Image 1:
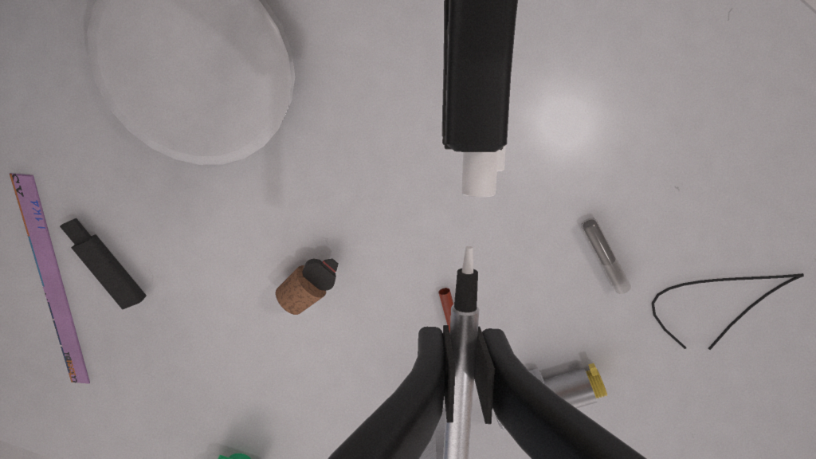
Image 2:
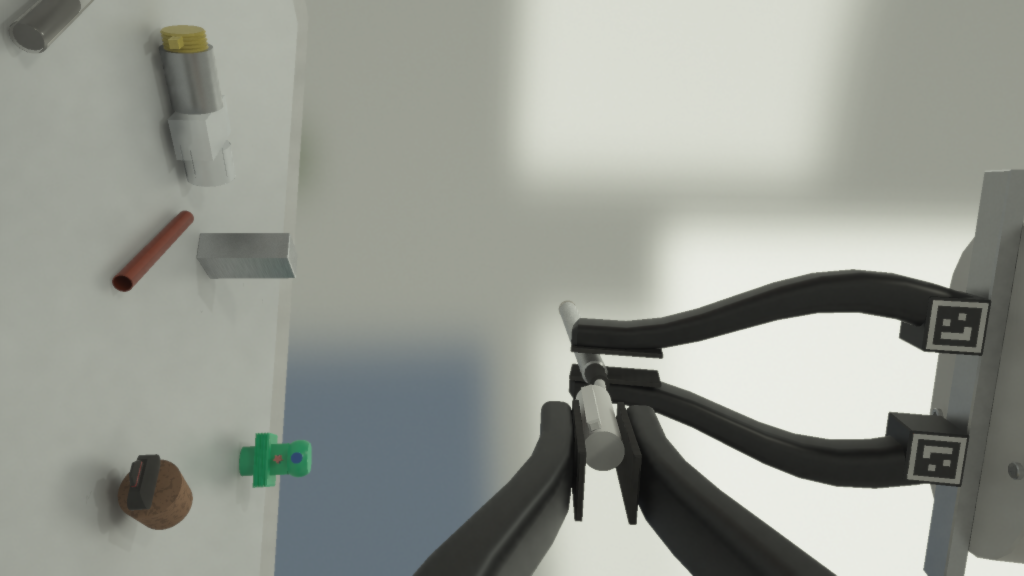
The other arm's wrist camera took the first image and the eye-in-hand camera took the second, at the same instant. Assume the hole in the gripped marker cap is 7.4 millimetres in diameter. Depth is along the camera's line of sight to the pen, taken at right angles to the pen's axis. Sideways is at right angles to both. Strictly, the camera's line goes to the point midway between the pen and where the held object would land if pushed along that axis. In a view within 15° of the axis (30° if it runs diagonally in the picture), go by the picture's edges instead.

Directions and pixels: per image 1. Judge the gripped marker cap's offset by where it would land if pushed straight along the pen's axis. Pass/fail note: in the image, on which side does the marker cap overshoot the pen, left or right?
Right
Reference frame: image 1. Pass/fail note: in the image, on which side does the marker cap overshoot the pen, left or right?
Right
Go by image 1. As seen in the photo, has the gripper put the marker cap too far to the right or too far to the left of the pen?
It has put it too far to the right.
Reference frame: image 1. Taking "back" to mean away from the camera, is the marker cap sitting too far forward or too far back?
too far back
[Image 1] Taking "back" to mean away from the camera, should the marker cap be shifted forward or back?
forward
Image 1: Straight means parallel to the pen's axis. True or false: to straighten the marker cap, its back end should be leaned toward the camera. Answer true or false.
true
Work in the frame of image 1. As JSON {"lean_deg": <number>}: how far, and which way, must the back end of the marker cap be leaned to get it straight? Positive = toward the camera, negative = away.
{"lean_deg": 3}
